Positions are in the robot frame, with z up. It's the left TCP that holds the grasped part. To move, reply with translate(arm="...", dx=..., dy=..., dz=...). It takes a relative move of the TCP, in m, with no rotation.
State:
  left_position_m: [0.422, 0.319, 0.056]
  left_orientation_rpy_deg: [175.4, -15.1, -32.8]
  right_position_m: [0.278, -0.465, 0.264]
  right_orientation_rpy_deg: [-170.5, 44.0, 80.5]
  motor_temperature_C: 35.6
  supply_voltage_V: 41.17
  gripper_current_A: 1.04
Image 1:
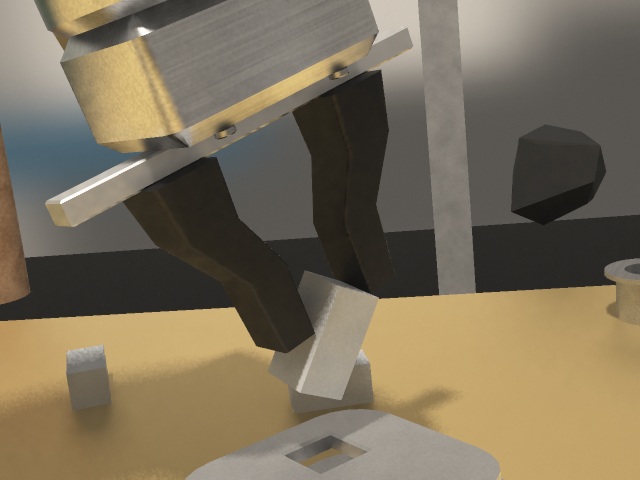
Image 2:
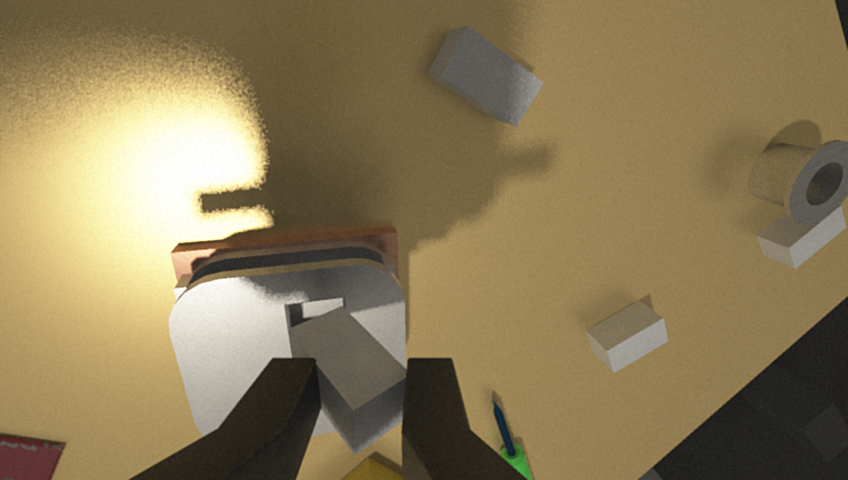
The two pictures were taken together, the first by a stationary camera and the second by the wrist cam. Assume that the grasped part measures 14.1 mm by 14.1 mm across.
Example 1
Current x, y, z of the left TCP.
[0.422, 0.319, 0.056]

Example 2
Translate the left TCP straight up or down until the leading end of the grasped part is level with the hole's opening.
translate(arm="left", dx=0.000, dy=0.000, dz=-0.016)

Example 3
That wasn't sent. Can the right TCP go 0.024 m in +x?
translate(arm="right", dx=0.024, dy=0.000, dz=0.000)
